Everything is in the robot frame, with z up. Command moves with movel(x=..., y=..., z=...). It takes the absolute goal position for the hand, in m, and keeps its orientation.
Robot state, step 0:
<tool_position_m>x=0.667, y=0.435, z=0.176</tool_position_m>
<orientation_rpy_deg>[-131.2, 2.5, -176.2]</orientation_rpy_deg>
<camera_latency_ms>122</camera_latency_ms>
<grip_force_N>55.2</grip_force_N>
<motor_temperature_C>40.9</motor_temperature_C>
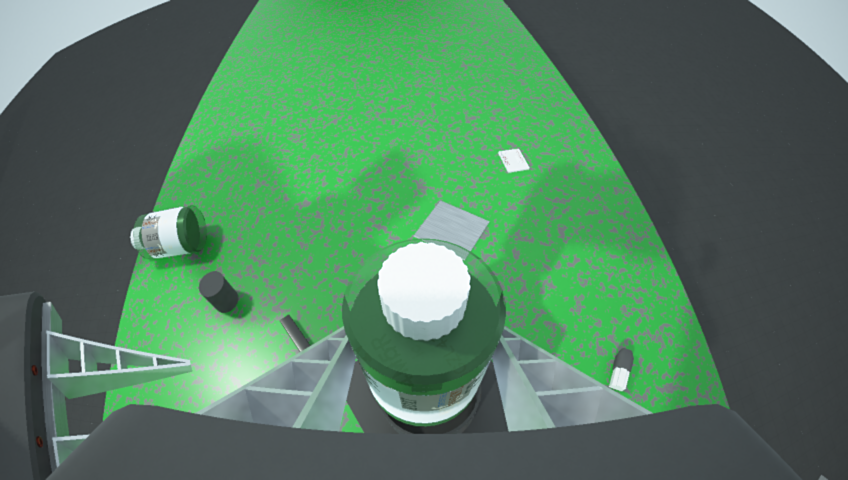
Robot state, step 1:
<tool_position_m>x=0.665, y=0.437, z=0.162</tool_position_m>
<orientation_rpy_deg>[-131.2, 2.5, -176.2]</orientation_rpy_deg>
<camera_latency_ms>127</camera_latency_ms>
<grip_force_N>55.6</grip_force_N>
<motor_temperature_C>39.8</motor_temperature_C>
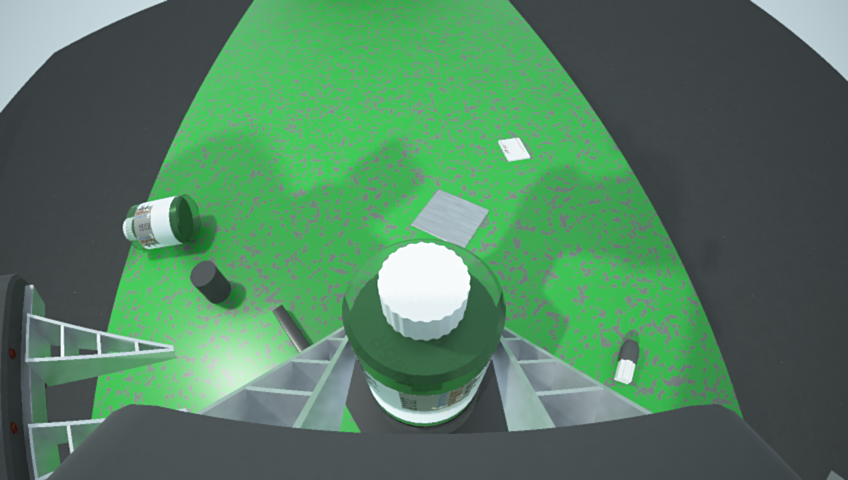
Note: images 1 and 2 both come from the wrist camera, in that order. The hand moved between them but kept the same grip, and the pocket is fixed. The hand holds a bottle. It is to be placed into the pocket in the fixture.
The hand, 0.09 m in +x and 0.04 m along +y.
movel(x=0.755, y=0.477, z=0.162)
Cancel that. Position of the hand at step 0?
x=0.667, y=0.435, z=0.176
